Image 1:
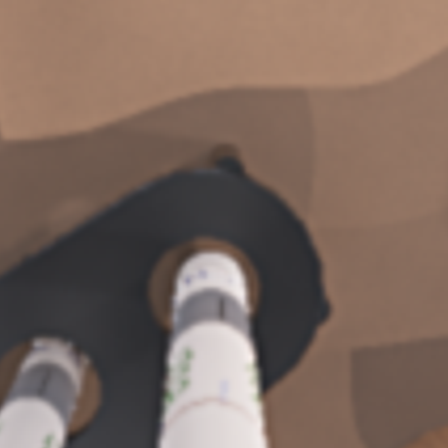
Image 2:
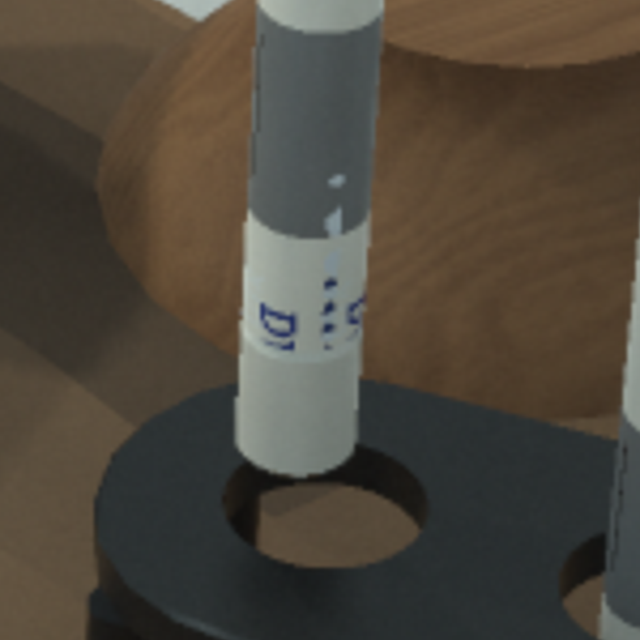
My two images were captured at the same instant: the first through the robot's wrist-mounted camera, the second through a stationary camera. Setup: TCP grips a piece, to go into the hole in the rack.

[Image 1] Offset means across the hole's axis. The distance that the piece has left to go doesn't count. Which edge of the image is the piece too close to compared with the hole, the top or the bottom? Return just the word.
top
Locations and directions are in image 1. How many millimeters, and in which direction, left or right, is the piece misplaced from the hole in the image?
1 mm, right
